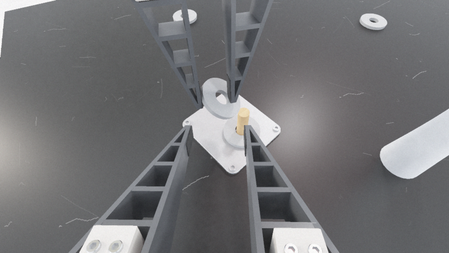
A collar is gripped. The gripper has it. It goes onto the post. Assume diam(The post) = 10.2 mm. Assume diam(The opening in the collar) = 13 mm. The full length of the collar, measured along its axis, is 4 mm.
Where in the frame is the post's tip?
(243, 112)

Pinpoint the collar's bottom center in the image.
(219, 99)

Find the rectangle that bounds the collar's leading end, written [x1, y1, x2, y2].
[200, 80, 237, 119]

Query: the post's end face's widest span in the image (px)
12 px

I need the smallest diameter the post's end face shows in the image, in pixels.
9 px

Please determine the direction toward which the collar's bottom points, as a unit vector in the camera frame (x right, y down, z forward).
[-0.55, 0.39, 0.74]

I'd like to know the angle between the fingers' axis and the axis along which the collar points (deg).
40 degrees

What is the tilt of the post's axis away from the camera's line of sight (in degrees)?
37 degrees

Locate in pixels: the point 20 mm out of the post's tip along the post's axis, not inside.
(245, 96)

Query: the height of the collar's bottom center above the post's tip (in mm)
14 mm

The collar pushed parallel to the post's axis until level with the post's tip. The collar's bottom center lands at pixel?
(220, 110)

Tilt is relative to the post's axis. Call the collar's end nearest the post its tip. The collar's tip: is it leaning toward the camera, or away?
away

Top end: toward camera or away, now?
toward

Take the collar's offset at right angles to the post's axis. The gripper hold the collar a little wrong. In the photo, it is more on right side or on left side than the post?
Left side
